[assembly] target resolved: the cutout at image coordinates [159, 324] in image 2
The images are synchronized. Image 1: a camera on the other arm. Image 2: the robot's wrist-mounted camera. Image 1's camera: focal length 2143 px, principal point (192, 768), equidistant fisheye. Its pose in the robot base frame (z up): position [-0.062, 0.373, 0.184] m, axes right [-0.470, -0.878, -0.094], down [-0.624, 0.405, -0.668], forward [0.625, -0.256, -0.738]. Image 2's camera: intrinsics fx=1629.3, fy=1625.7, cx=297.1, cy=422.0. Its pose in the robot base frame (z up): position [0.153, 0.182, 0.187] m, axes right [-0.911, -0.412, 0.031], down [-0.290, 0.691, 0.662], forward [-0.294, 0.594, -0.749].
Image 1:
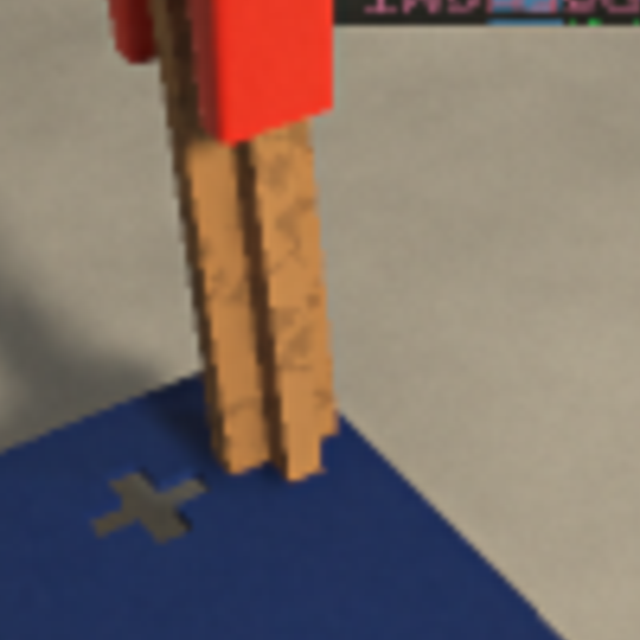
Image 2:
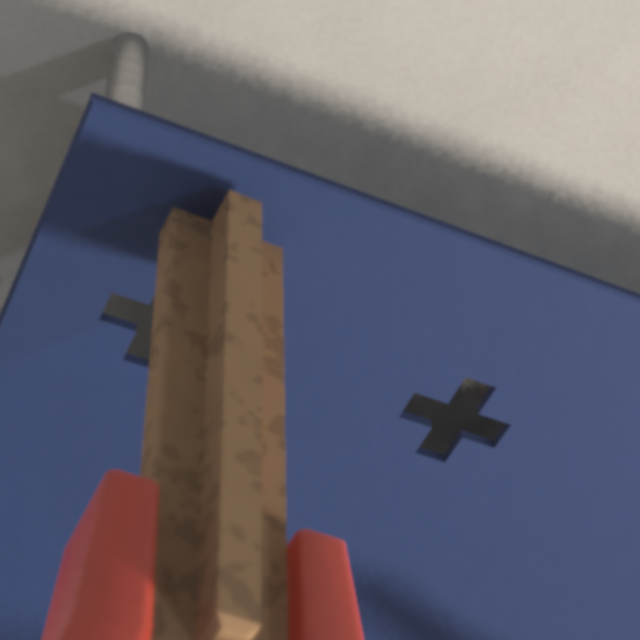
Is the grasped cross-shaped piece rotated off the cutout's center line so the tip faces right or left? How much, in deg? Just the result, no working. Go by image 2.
right, 0.9°
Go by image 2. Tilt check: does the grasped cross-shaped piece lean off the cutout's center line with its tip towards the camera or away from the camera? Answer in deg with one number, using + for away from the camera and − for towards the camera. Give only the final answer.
-0.7
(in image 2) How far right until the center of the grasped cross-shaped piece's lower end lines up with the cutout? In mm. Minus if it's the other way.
-7
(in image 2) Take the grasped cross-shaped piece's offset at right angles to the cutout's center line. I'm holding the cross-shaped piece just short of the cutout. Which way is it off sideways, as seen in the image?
Right.
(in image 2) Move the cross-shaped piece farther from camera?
Yes
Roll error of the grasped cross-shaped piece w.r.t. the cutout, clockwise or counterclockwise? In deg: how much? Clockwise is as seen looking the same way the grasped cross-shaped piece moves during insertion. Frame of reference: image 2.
clockwise, 1.1°
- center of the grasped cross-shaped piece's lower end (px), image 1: (276, 448)
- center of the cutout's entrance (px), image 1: (147, 501)
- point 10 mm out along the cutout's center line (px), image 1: (138, 434)
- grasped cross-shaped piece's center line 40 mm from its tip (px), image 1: (242, 156)
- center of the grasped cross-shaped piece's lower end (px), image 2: (221, 236)
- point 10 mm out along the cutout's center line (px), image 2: (157, 374)
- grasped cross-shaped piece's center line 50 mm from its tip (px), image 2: (211, 539)
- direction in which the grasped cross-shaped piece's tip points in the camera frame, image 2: [-0.01, -0.67, 0.74]
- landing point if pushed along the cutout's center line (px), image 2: (221, 230)
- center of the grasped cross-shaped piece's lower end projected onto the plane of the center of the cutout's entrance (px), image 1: (277, 457)
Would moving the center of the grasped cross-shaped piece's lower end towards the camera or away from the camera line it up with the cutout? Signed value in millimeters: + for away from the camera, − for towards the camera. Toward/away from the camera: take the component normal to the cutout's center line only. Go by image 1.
-5
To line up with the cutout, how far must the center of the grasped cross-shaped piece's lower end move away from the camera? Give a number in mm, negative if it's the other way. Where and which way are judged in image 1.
-5
